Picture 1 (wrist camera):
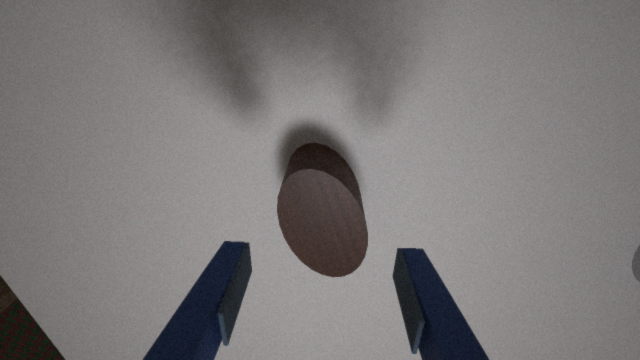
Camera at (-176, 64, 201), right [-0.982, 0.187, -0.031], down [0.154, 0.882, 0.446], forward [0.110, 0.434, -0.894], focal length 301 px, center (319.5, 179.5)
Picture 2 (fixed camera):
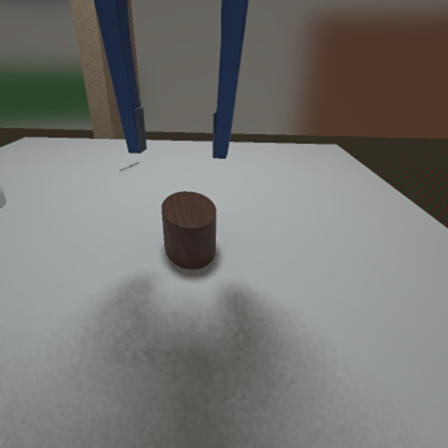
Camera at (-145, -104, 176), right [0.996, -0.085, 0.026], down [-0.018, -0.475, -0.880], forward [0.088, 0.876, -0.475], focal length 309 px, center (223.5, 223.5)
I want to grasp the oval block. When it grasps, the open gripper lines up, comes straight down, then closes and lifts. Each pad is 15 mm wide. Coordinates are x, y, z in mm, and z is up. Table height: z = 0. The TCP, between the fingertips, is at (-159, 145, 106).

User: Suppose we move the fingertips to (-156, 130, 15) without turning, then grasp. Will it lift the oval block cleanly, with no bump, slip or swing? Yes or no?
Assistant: No
